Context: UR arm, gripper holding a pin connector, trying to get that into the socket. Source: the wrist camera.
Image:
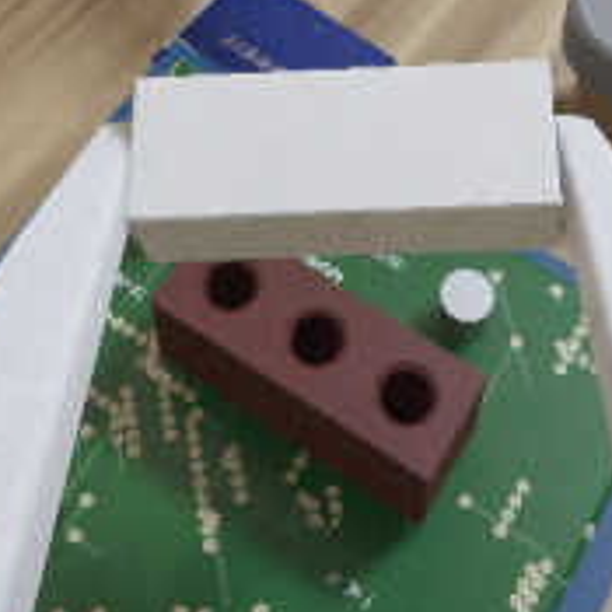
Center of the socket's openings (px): (316, 337)
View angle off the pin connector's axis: 17°
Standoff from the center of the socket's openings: 25 mm
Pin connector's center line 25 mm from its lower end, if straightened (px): (373, 108)
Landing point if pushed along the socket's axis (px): (360, 336)
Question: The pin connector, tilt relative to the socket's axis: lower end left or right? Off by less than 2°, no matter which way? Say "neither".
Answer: Right
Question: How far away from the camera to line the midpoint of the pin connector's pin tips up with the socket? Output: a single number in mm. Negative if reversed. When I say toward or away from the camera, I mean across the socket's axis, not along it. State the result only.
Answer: 0
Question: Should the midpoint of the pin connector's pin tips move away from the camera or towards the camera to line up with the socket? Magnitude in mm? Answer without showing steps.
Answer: 0 mm
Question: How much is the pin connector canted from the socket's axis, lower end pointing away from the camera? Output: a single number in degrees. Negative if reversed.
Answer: 9
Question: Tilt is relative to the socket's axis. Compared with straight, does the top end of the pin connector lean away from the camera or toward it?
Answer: toward
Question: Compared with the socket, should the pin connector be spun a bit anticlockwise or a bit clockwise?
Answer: clockwise
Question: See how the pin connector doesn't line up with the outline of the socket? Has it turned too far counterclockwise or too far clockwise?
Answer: counterclockwise
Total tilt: 11°
